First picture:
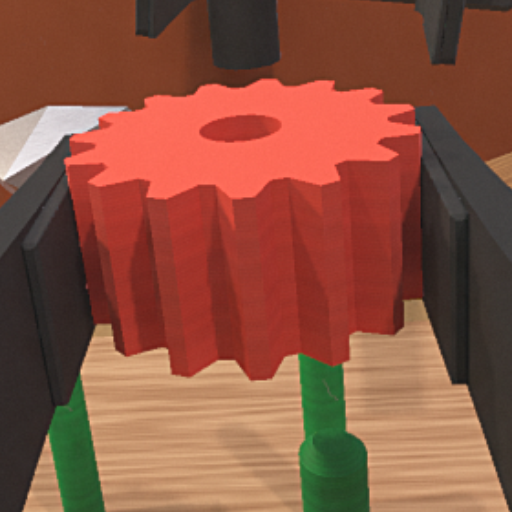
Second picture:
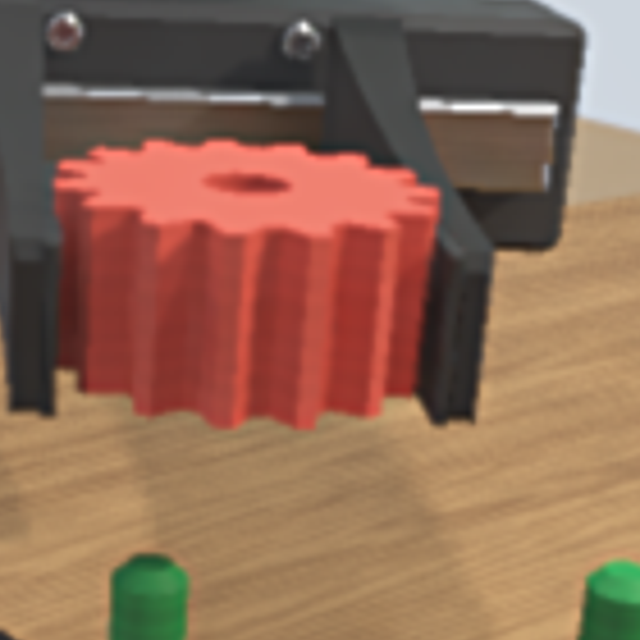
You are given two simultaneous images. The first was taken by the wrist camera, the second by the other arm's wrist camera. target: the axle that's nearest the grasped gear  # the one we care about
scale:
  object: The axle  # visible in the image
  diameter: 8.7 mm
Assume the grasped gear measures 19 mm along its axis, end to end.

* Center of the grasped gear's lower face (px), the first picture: [255, 280]
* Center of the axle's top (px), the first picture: [331, 440]
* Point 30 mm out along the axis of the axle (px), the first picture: [318, 226]
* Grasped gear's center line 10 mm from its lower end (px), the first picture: [247, 203]
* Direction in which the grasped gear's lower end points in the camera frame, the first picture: [0.10, 0.94, 0.32]
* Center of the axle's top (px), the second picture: [150, 562]
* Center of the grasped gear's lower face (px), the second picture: [234, 361]
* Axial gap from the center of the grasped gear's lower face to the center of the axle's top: 23.4 mm
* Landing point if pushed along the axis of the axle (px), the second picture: [221, 563]
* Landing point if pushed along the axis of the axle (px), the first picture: [270, 441]
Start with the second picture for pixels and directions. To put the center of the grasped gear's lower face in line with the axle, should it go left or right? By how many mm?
Left, 7.8 mm
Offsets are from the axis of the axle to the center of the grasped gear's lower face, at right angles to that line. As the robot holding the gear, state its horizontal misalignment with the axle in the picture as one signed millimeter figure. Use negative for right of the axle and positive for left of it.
-7.8 mm
